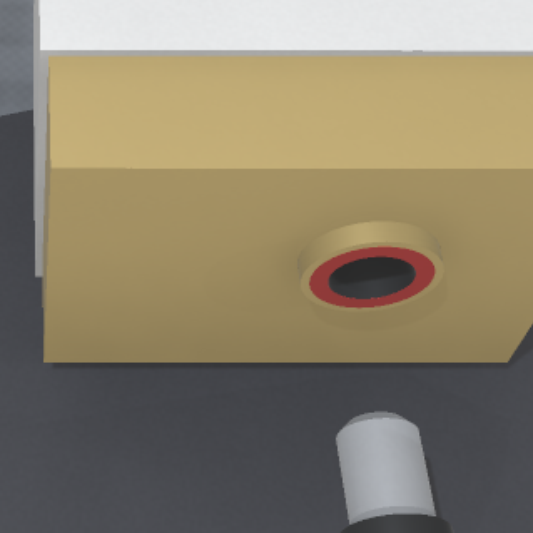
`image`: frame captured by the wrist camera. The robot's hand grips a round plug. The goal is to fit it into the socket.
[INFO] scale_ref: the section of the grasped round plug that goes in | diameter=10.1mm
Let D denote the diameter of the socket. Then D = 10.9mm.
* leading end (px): (375, 424)
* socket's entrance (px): (371, 278)
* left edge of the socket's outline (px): (328, 284)
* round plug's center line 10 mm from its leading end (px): (389, 501)
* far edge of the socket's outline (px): (374, 298)
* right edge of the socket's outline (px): (415, 272)
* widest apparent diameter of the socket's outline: 88 px
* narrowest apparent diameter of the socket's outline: 41 px
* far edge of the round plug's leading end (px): (377, 435)
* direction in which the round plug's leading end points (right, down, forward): [0.00, -0.78, 0.63]
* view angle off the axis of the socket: 62°
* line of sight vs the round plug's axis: 66°
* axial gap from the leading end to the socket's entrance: 15 mm
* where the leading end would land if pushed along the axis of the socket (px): (356, 316)
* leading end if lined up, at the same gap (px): (392, 389)
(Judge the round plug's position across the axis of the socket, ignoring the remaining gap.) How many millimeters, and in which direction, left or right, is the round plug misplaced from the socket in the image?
3 mm, left
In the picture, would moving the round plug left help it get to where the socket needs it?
No
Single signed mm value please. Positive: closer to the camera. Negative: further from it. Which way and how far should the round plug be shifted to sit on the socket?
10
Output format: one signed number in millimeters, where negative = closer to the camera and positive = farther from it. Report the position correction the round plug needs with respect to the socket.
-10
